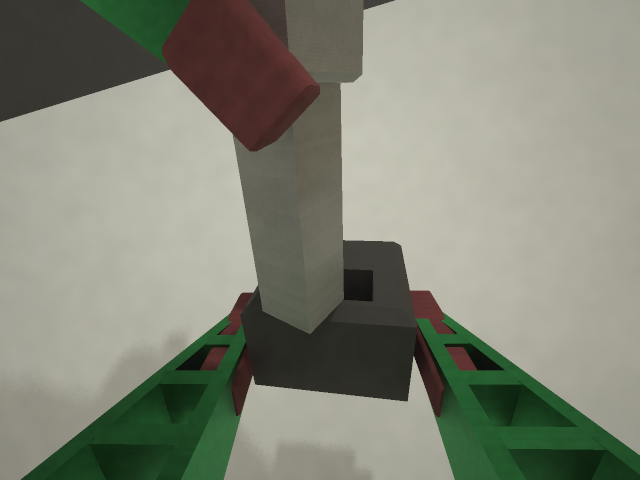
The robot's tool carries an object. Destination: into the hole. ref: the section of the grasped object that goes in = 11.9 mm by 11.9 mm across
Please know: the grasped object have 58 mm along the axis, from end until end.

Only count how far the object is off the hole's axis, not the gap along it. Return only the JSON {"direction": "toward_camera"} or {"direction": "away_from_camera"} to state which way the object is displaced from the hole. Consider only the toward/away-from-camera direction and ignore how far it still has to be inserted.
{"direction": "toward_camera"}

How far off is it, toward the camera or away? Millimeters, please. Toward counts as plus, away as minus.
+7 mm

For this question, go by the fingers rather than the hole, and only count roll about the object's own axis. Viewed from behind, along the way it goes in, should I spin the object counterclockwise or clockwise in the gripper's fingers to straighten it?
counterclockwise

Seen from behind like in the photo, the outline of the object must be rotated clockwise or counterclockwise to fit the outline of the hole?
counterclockwise

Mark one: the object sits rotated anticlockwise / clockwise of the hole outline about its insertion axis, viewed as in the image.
clockwise

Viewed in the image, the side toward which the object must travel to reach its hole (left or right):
Right

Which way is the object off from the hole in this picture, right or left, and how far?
Left, 9 mm

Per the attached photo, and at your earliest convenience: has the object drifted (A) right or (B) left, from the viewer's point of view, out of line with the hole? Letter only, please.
B
